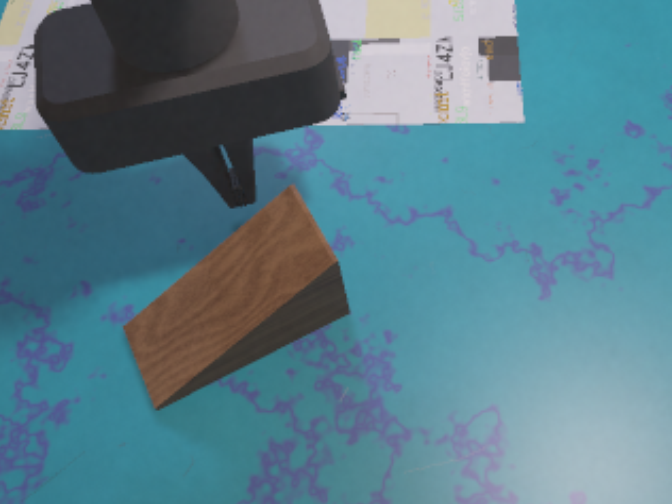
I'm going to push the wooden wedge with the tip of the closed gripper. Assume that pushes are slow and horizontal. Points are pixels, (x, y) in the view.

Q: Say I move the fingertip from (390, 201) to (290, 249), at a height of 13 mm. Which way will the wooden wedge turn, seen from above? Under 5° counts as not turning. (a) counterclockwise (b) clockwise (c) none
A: a
